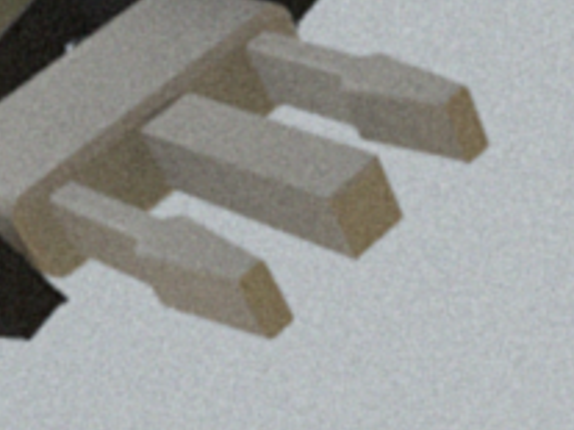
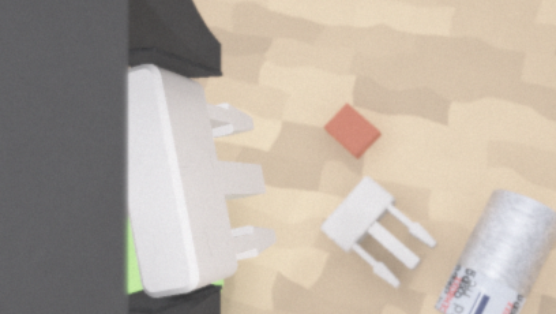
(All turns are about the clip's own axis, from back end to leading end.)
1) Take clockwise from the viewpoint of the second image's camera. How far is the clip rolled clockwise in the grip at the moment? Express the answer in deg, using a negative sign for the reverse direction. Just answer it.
-12
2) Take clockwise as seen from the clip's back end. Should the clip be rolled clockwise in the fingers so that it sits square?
Yes
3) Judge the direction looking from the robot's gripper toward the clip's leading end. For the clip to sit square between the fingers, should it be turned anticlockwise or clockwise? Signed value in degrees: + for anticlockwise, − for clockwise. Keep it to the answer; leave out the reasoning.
-12
